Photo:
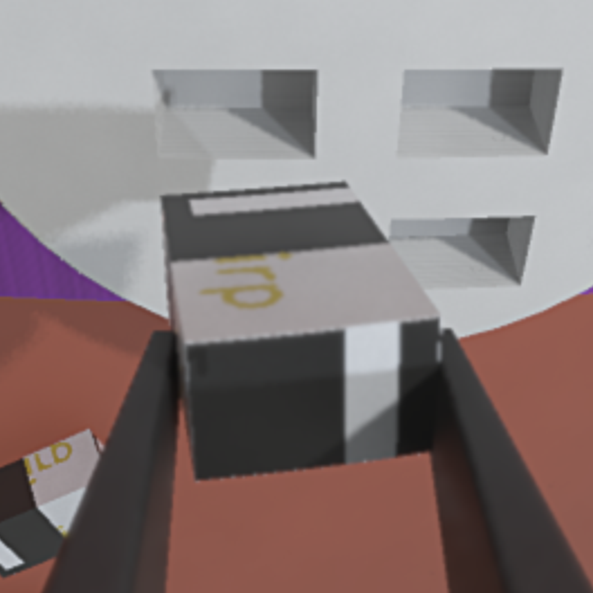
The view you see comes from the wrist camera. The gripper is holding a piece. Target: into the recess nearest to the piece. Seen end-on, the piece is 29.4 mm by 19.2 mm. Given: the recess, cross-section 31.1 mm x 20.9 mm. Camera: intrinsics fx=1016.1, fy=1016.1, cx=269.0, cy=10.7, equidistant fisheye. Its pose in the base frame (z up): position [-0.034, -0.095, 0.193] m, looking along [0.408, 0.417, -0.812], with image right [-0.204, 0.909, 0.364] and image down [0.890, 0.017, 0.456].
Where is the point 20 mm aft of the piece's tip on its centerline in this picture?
[276, 297]
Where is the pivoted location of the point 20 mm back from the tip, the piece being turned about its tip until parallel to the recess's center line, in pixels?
[254, 336]
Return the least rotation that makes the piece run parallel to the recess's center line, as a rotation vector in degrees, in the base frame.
[5, 20, 7]
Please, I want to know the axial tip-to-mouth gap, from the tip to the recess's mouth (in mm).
39
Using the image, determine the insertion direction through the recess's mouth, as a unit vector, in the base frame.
[-0.08, 0.35, -0.93]
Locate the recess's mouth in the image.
[235, 115]
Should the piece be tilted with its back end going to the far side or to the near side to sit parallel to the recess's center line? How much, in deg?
20.2 deg to the far side
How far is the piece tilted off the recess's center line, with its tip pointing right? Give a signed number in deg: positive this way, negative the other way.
-8.2
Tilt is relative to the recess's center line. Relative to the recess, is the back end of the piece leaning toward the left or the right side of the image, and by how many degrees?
Toward the right side, 8.2 degrees
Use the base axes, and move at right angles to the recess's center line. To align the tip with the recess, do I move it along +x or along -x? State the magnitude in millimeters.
3 mm +x
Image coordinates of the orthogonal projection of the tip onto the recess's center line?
[228, 255]
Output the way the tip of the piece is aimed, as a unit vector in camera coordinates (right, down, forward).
[-0.16, -0.16, 0.97]
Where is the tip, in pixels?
[255, 244]
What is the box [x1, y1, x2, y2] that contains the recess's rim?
[151, 69, 318, 159]
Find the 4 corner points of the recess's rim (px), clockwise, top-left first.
[151, 69], [318, 69], [315, 159], [158, 158]
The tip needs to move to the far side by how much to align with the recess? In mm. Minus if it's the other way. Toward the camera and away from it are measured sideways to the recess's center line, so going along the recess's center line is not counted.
3
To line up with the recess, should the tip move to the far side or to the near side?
Far side
